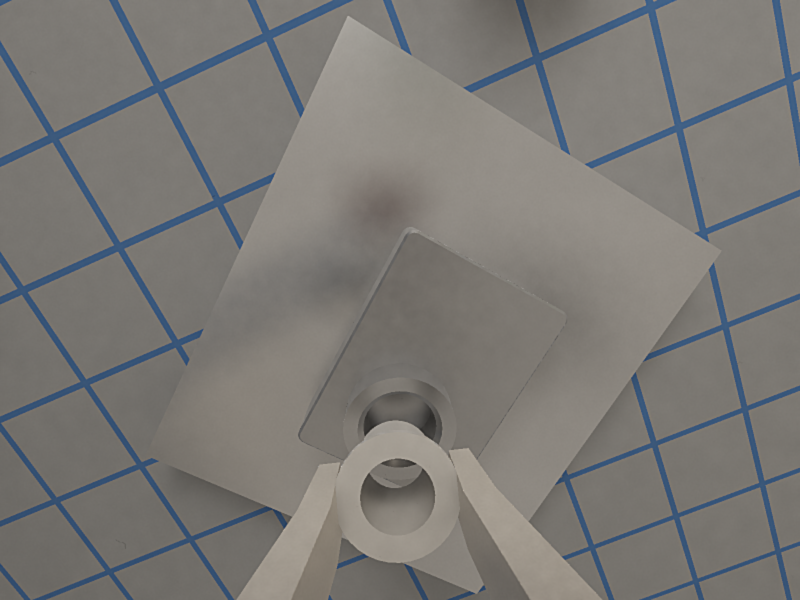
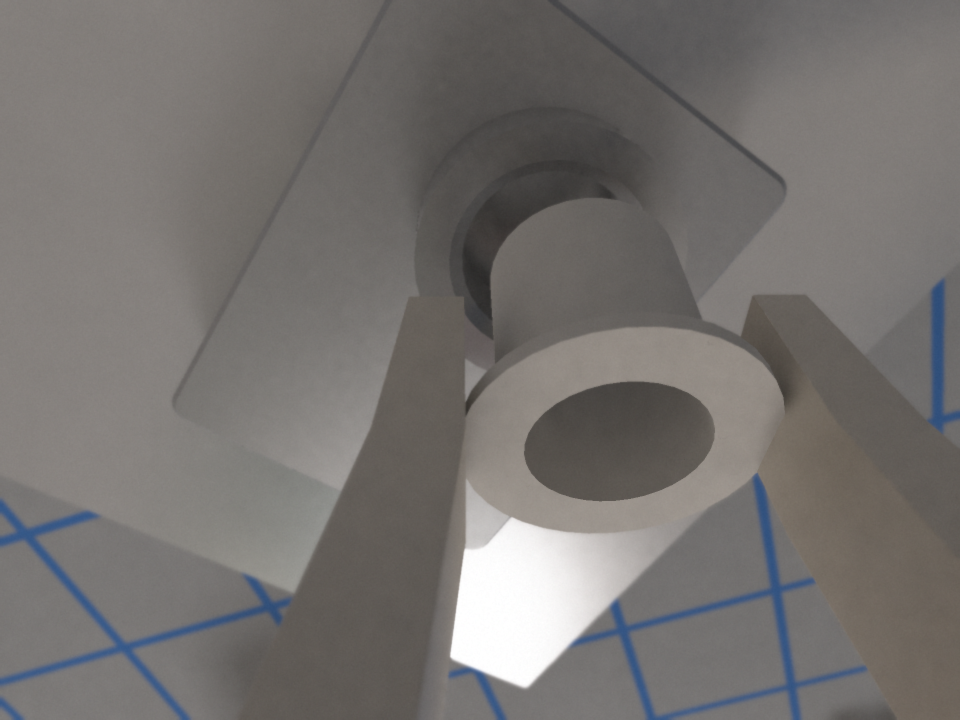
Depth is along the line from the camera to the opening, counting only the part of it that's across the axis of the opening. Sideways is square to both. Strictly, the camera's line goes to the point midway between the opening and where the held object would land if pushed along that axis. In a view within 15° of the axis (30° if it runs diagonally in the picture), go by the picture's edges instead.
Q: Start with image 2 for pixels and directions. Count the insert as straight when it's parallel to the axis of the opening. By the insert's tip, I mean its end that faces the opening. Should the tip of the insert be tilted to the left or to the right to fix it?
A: The tip should be tilted to the left.
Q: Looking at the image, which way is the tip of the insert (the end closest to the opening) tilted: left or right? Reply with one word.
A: right
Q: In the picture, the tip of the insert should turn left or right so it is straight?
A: left
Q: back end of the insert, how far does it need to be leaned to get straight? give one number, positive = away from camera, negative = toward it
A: -14°
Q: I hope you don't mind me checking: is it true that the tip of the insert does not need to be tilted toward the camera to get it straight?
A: Yes
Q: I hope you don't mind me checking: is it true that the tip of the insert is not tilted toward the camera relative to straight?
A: No
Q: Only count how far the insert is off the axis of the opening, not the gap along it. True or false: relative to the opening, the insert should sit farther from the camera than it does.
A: True
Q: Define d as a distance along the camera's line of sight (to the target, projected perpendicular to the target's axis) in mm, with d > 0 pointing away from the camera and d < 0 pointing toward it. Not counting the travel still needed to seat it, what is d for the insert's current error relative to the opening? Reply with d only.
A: -1.2
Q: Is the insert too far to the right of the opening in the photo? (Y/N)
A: Y
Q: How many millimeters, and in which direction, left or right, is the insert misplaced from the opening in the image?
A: 3.2 mm, right
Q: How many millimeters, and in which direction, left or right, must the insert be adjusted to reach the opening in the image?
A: 3.2 mm, left
